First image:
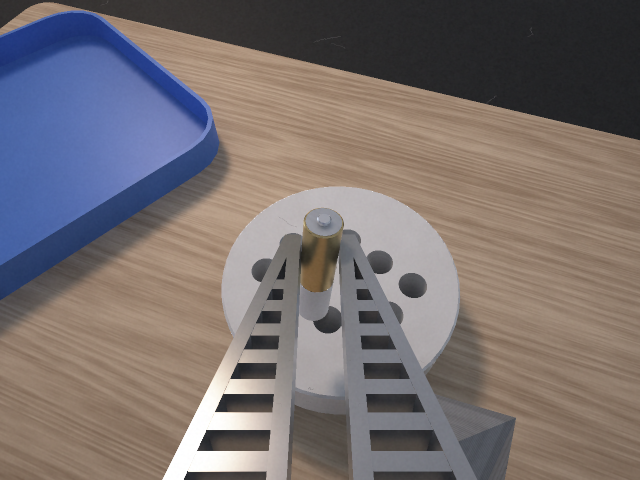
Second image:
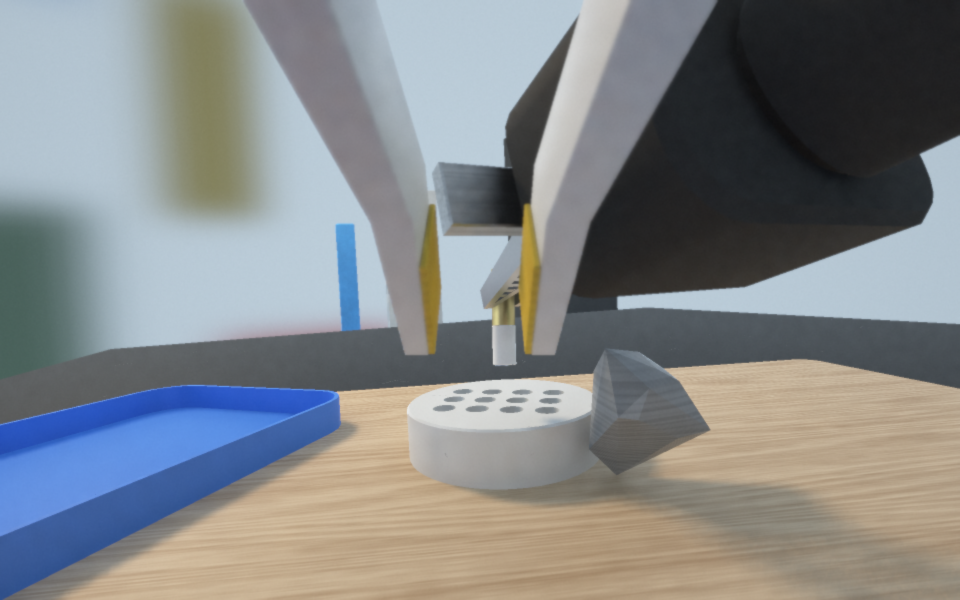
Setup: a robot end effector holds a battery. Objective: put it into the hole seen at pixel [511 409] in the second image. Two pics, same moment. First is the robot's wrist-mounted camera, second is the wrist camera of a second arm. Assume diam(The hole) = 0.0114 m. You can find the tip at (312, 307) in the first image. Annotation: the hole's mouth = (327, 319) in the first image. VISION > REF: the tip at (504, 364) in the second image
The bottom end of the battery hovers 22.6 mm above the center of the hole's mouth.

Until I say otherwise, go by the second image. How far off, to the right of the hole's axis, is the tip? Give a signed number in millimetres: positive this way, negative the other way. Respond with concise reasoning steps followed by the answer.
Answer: Tip at (504, 364), hole at (511, 409)
Gap along the axis ≈ 22.6 mm
Pushed straight in, it lands at (507, 414)
Its miss has a component of 4.8 px to the left
Scale that way ≈ 2.16 px/mm
Offset = 4.8 / 2.16 = 2.2 mm
Final answer: -2.2
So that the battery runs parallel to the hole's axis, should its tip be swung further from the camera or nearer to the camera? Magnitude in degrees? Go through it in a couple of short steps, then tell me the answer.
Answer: If it were straight, the battery would be seen about 80° from end-on
It's seen about 87° from end-on
Its top leans 87 - 80 = 7° further from the camera, so its tip points nearer to the camera
Final answer: 7° further
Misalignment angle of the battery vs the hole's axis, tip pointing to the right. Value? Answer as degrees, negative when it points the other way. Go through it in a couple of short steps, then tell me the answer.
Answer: Tip at (504, 364)
20 mm back along its center line: (503, 320)
If it were straight, that would be at (502, 320)
The difference has a component of 1.0 px to the right
At about 2.21 px/mm, that's 1.0 / 2.21 = 0.5 mm
Its top leans asin(0.5 / 20) = 1° that way, so its tip points to the left
Final answer: -1
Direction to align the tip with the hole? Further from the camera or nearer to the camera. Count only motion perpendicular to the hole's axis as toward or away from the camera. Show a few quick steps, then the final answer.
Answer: The second image: tip at (504, 364), hole at (511, 409)
The first image: tip at (312, 307), hole at (327, 319)
Let g be the gap along the axis, d the offset away from the second image's camera, and s the offset to the right in the second image
s ≈ -2.2 mm
In the second image it looks 19.7 mm out along the axis: 0.96 g + 0.27 d = 19.7
In the first image it looks 3.8 mm out along the axis: 0.39 g + 0.82 d - 0.42 s = 3.8
Solving: g = 22.6 mm, d = -7.2 mm
Final answer: Further
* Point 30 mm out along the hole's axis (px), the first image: (329, 283)
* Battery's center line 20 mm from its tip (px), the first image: (317, 273)
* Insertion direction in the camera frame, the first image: [0.00, 0.54, 0.84]
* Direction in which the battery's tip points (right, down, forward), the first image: [-0.08, 0.62, 0.78]
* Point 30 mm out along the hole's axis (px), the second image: (508, 346)
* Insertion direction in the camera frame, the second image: [0.05, 1.00, 0.04]
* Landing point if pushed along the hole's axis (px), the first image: (313, 332)
